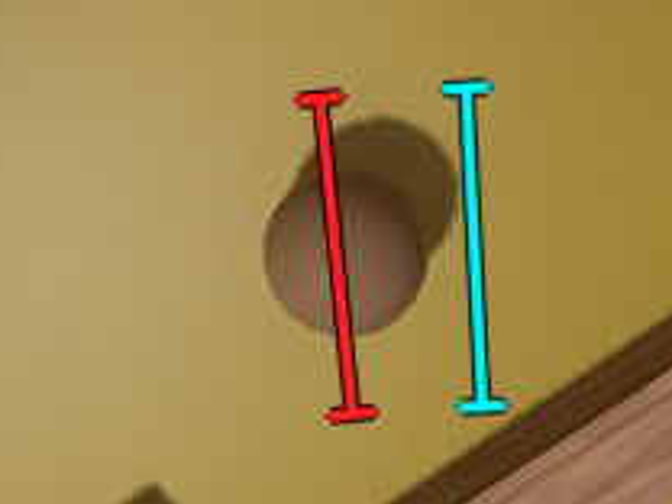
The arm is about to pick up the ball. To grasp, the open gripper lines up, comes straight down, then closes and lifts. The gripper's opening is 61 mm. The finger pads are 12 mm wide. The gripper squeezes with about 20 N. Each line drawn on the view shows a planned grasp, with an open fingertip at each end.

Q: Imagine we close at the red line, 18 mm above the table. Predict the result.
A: It's held firmly, and lifts cleanly.
